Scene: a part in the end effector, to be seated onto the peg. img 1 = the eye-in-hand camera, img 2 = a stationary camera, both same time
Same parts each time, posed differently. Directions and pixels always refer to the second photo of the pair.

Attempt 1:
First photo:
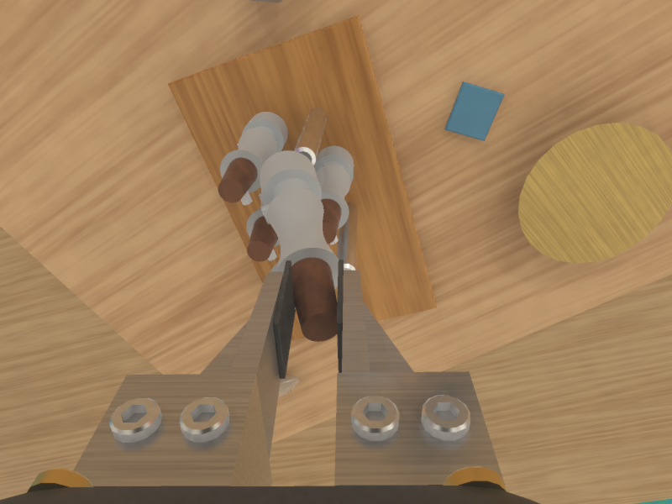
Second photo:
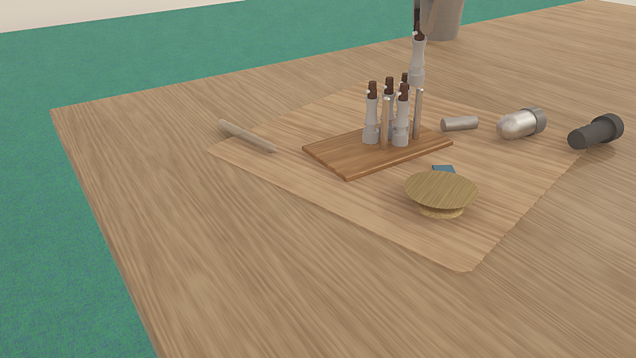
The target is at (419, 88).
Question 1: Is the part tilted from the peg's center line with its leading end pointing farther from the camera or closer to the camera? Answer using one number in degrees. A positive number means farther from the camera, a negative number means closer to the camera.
14.6

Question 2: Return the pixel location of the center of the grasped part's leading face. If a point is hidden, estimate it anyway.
(415, 82)

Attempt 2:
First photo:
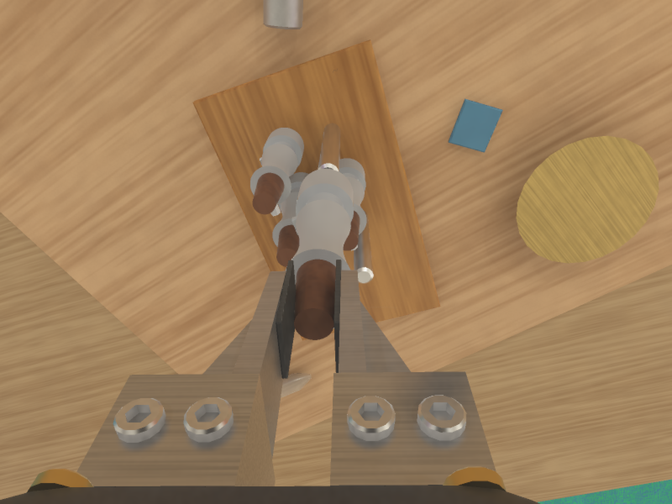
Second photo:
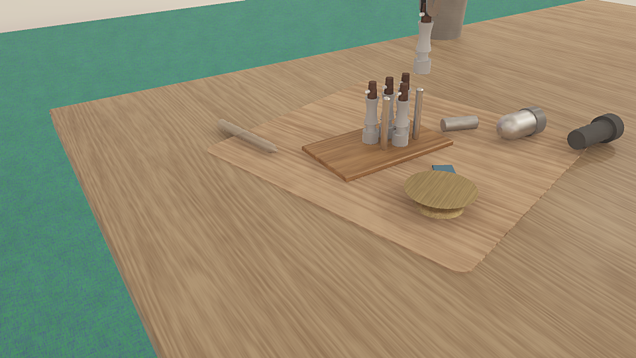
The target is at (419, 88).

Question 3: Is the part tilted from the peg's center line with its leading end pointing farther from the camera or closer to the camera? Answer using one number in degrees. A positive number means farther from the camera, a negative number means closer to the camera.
0.0

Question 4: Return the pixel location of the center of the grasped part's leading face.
(421, 71)

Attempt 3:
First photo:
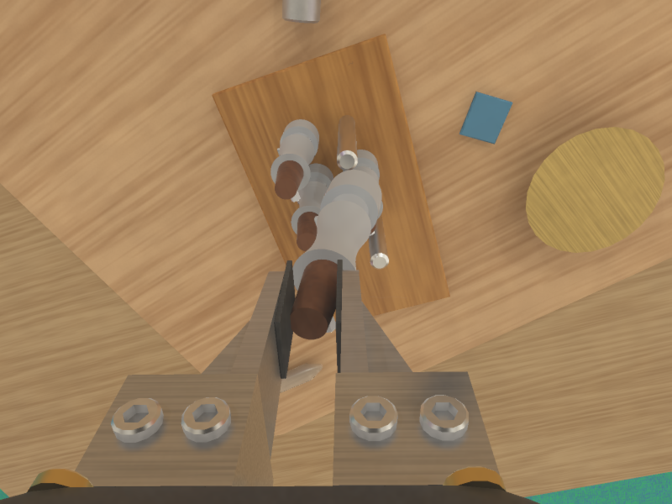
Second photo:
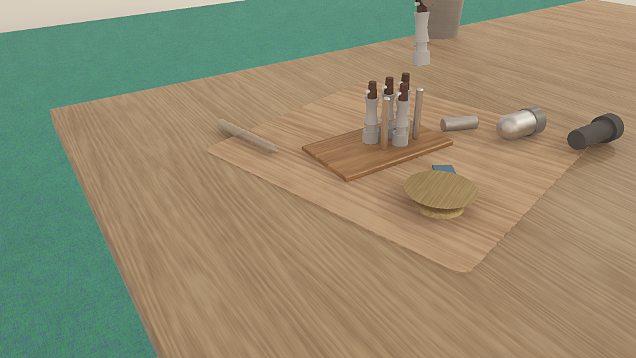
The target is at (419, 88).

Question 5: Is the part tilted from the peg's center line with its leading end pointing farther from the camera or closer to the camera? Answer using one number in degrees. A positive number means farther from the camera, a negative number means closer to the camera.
-7.7

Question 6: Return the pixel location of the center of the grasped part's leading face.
(421, 64)

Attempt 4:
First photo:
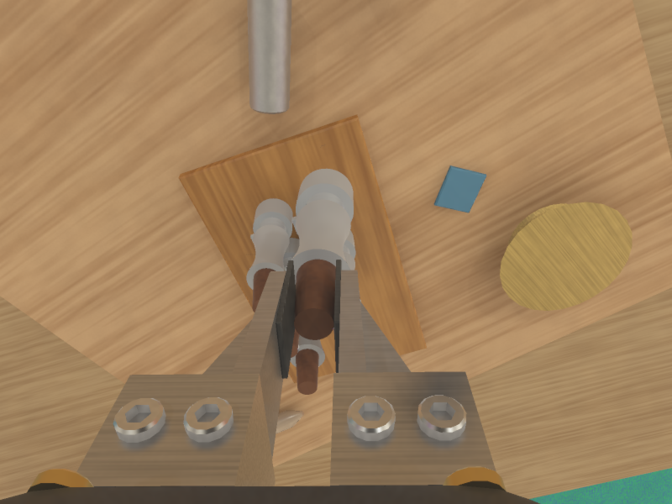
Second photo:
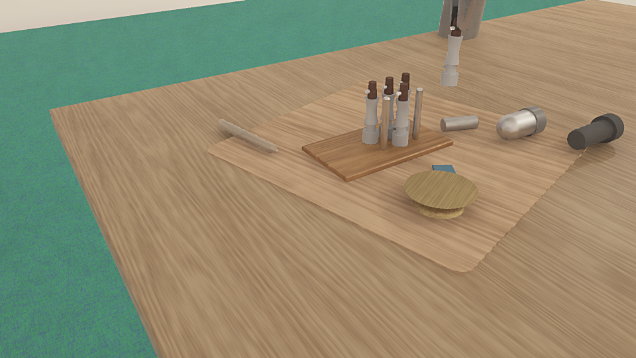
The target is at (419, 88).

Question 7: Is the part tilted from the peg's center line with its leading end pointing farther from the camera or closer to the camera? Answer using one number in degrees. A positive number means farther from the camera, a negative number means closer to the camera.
-5.5

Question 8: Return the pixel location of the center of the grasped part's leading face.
(448, 84)

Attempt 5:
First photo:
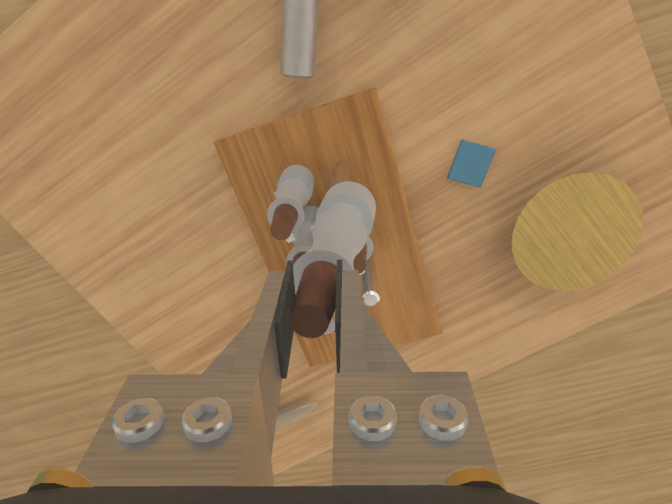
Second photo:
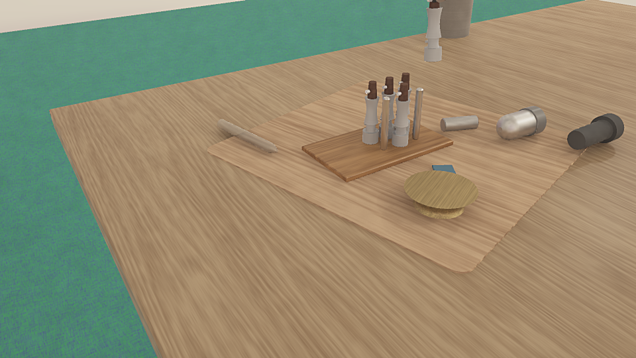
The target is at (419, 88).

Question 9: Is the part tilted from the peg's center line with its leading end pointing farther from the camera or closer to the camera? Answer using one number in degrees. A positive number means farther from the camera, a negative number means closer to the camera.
-6.0

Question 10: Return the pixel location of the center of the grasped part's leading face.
(432, 60)

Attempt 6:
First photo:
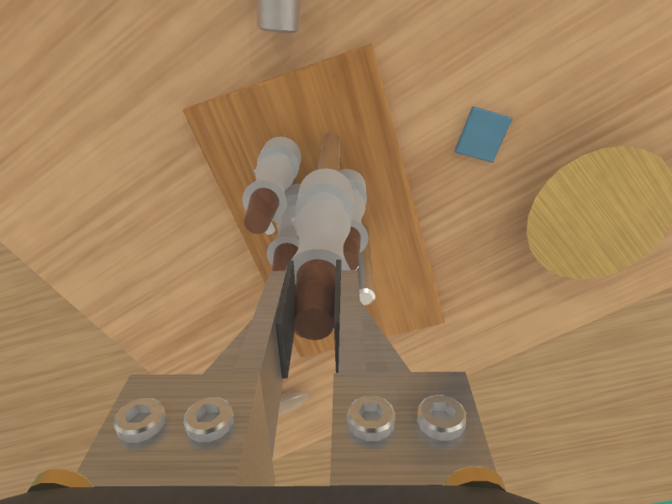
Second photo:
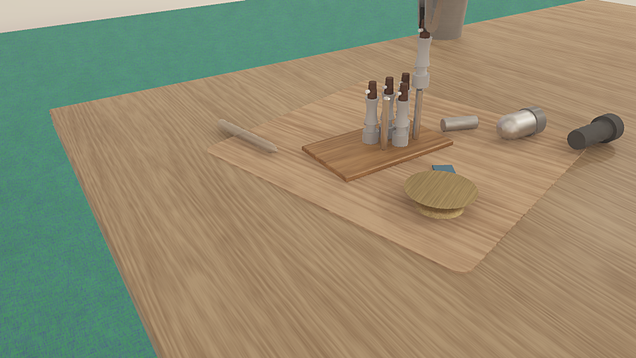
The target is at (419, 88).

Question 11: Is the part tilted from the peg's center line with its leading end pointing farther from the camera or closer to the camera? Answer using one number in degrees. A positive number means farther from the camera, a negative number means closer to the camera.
0.1

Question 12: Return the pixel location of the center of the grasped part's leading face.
(420, 85)
